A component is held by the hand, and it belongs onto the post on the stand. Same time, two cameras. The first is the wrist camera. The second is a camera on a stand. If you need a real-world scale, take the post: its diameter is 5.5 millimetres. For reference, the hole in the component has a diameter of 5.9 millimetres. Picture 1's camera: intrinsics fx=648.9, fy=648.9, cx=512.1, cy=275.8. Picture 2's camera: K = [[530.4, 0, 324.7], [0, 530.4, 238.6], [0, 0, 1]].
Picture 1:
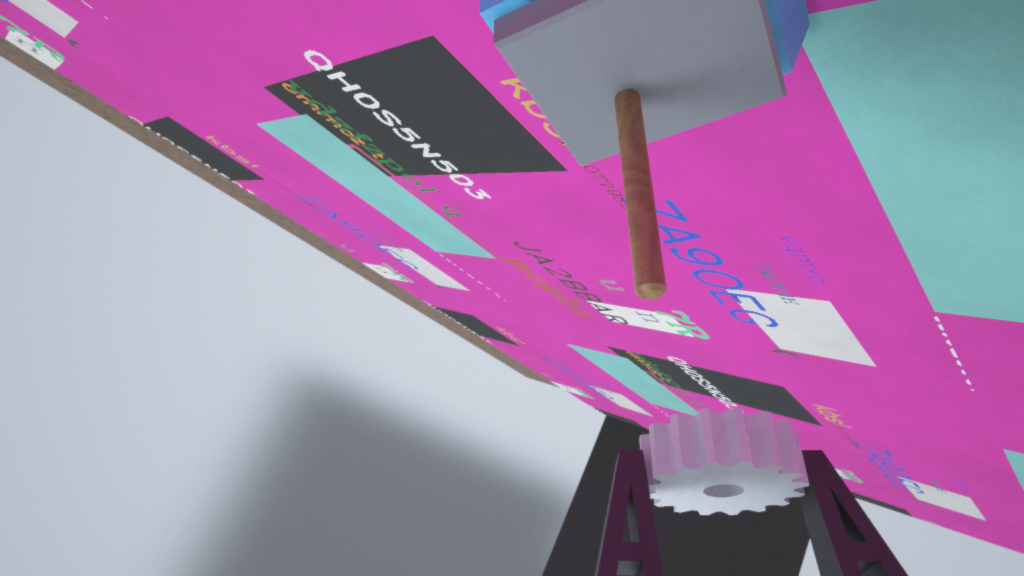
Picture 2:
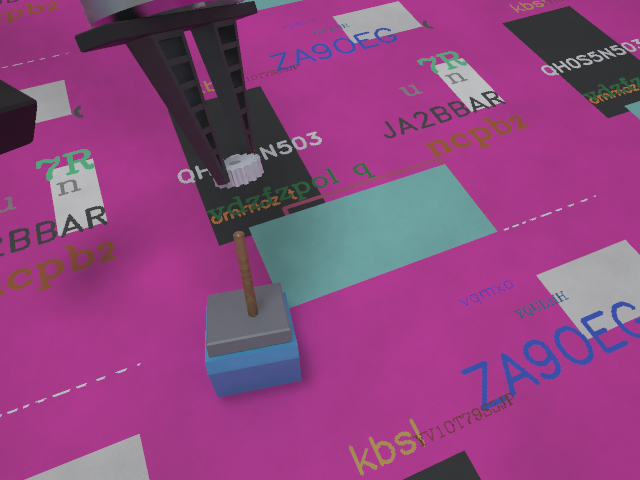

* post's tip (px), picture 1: (651, 294)
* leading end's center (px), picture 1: (716, 440)
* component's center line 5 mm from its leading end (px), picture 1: (720, 471)
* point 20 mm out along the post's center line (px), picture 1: (665, 405)
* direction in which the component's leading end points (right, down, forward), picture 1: [0.05, -0.80, 0.60]
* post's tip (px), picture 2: (238, 232)
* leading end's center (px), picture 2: (239, 178)
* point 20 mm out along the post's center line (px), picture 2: (231, 194)
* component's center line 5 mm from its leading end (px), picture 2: (236, 168)
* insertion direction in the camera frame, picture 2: [0.10, 0.89, 0.44]
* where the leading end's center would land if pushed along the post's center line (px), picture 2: (248, 226)
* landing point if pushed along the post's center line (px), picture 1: (693, 299)
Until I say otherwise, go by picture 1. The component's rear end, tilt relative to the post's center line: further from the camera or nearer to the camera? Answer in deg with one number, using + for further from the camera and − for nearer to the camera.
-6.9
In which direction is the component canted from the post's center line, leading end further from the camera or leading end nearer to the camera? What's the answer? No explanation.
further
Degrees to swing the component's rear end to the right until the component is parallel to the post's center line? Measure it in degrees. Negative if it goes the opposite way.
1.1
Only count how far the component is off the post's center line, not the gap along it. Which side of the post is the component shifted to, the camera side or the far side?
The far side, 4 mm.
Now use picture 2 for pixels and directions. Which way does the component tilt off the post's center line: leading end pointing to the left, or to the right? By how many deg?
right, 6.9°
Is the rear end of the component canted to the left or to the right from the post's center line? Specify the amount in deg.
left, 6.9°
